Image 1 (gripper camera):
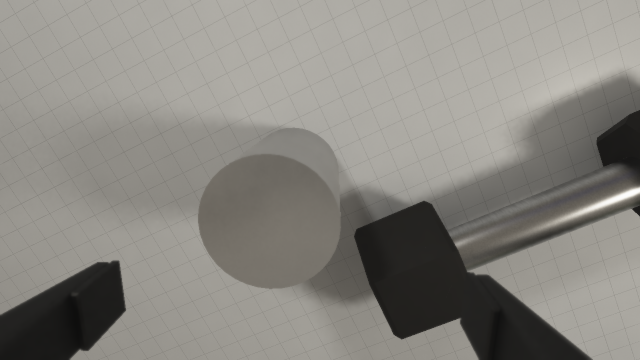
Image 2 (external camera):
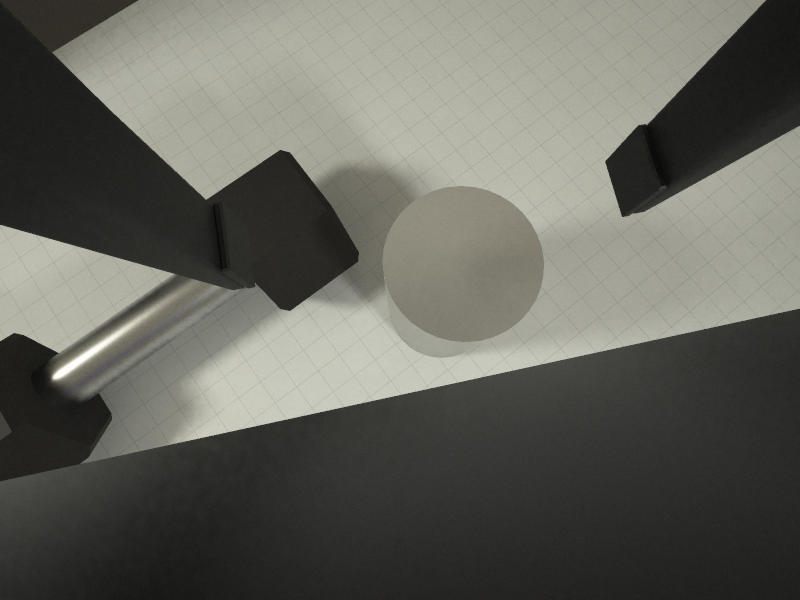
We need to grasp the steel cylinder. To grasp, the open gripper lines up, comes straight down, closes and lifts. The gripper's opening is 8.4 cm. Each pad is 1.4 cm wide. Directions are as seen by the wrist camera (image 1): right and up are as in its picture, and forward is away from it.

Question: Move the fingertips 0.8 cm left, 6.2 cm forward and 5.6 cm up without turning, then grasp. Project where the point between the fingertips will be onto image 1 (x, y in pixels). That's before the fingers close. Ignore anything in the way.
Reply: [283, 112]

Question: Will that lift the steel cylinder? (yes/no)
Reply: no
